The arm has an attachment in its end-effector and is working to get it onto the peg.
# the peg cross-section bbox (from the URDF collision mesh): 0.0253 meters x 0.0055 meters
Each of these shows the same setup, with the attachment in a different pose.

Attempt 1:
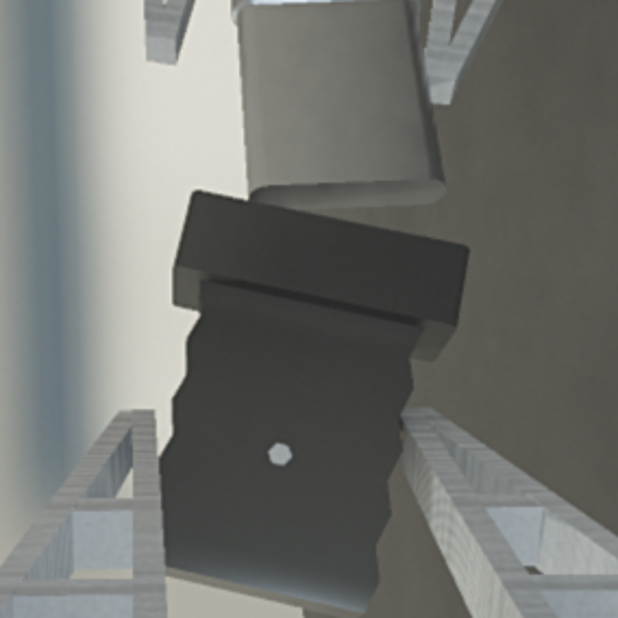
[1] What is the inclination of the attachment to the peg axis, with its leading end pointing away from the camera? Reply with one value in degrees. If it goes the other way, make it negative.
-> -9
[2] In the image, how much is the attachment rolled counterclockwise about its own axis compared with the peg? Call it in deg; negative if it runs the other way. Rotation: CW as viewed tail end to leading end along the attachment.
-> -3
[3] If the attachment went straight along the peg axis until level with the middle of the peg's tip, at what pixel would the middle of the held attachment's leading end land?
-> (319, 195)

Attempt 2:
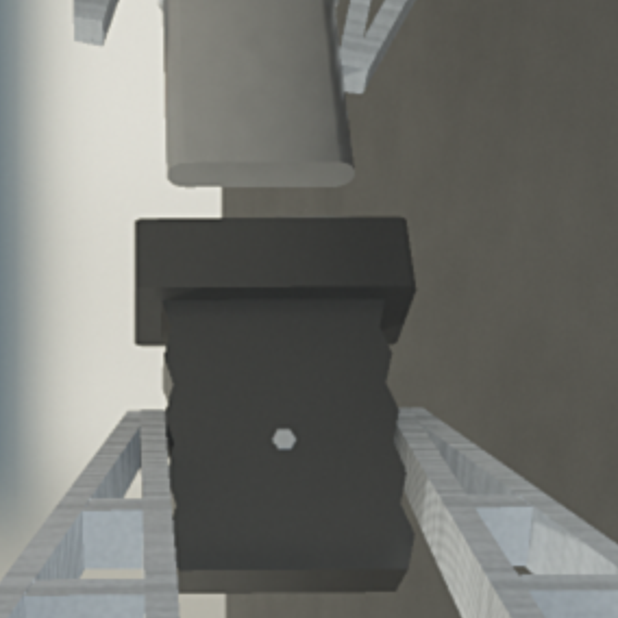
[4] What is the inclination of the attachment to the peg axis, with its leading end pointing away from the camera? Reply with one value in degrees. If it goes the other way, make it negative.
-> 0
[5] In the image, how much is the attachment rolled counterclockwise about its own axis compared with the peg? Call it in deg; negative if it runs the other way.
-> 0
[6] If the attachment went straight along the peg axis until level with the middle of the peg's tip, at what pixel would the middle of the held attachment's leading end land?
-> (260, 175)

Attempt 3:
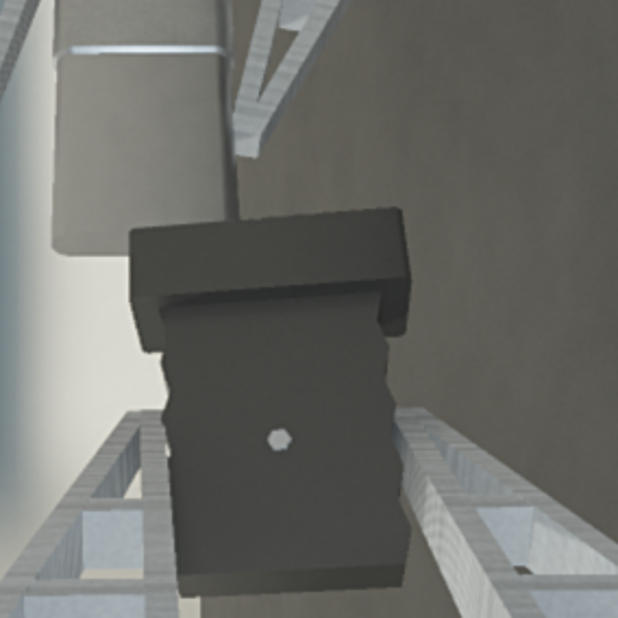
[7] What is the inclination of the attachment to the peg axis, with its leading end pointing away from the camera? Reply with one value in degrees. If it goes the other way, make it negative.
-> 0
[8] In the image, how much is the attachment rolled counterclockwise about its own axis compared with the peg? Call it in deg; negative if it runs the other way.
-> 7
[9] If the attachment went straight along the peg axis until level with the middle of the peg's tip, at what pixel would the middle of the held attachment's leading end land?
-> (264, 229)

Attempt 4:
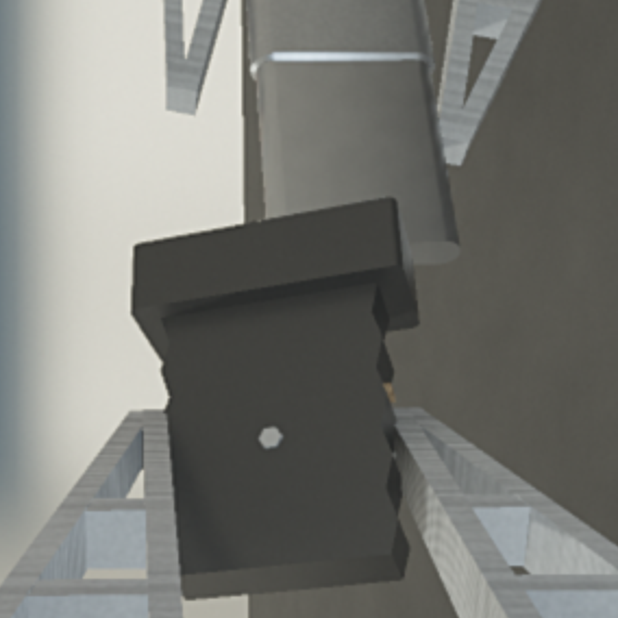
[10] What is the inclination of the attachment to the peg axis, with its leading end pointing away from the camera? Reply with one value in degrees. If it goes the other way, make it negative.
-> 2
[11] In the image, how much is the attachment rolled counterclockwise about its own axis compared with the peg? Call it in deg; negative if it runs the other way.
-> 19
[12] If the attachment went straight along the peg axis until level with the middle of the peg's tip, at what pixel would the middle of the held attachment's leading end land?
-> (272, 245)

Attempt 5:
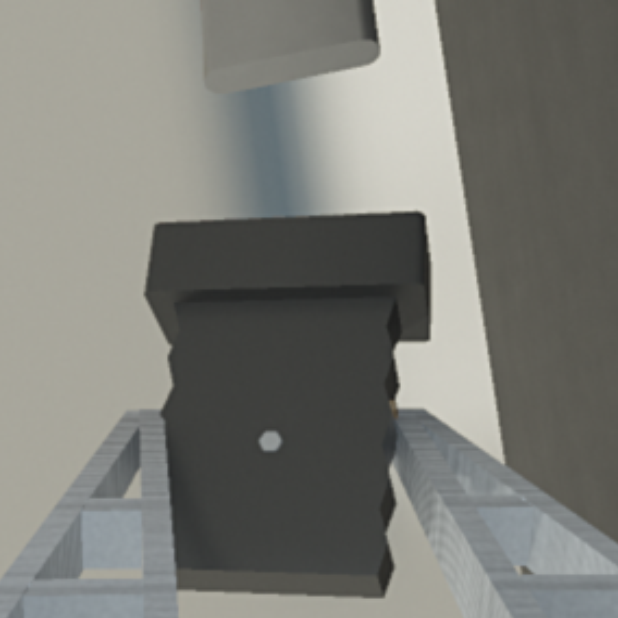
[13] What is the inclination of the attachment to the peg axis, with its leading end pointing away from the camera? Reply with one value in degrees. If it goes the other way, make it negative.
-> -1
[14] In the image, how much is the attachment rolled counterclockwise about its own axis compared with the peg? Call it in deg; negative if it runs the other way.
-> -1
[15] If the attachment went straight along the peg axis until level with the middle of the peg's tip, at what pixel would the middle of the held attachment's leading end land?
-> (278, 64)

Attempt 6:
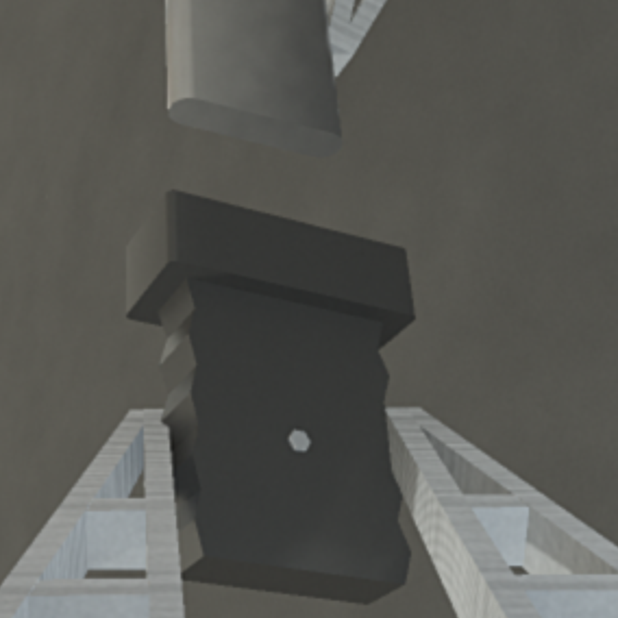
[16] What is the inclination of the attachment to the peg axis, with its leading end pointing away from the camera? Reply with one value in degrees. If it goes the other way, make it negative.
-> 0
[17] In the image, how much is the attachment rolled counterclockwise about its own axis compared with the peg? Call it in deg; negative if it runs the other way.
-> -2
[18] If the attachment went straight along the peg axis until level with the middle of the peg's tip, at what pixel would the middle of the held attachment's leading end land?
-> (258, 141)
